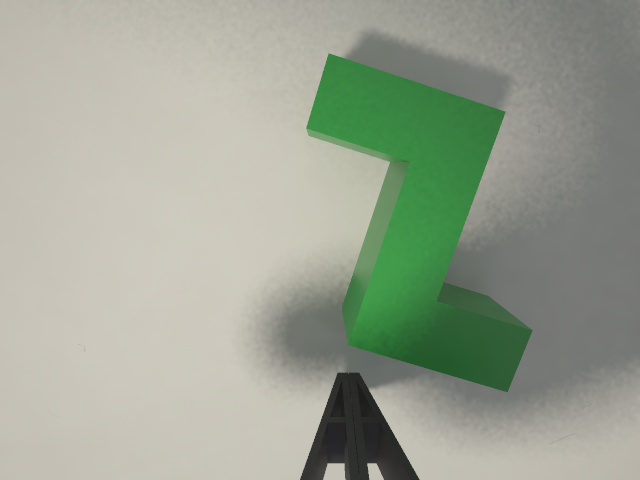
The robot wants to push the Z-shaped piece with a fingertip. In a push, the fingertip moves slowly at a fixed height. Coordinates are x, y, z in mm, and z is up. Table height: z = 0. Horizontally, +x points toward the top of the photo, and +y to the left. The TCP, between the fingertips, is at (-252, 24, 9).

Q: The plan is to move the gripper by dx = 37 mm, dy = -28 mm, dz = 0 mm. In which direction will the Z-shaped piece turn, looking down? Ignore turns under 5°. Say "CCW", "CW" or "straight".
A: CCW
